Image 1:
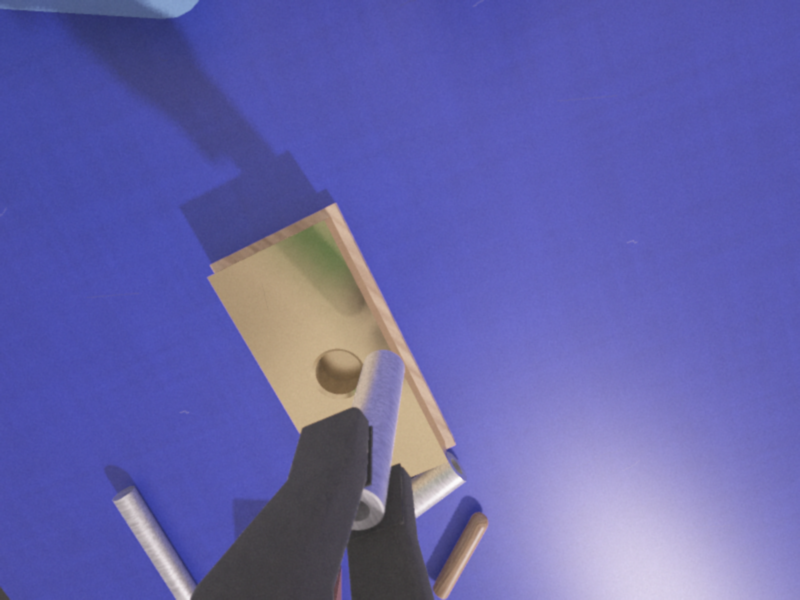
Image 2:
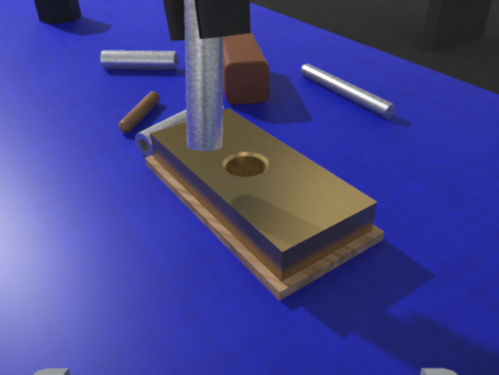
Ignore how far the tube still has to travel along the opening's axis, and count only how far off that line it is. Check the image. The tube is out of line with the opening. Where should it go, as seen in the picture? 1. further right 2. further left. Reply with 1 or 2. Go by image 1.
2
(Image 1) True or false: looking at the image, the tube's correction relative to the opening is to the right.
False
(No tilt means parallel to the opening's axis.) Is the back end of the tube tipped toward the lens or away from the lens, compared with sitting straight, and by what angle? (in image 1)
Away from the lens, 12°
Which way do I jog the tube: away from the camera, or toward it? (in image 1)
away
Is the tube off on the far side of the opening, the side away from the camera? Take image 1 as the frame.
No
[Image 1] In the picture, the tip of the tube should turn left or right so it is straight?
left
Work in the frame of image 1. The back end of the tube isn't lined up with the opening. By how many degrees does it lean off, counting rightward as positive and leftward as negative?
-2°
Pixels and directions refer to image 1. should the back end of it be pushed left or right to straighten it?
right
